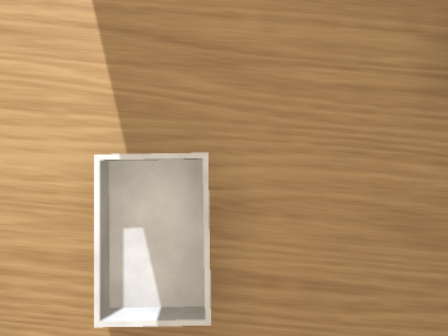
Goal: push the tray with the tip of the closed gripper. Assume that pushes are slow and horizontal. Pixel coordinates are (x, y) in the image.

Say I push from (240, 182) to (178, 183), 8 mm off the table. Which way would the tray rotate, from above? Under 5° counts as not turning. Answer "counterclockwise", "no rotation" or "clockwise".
counterclockwise
